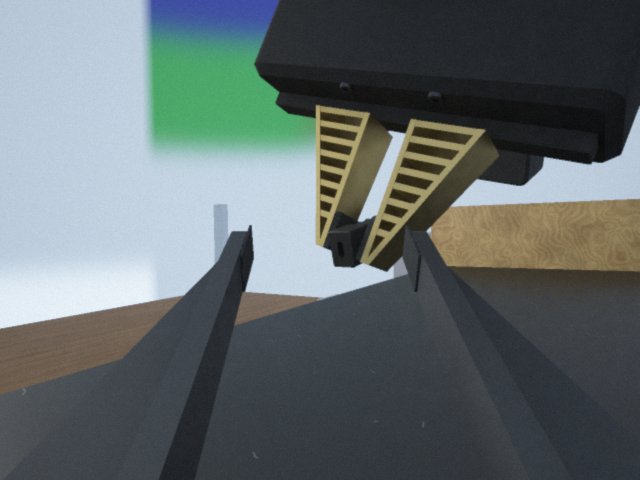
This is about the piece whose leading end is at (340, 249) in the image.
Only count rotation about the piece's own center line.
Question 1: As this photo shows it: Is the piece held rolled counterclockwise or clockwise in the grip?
counterclockwise

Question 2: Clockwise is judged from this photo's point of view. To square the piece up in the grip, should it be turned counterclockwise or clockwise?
clockwise

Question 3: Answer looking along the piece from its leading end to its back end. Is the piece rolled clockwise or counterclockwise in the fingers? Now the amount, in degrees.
counterclockwise, 17 degrees
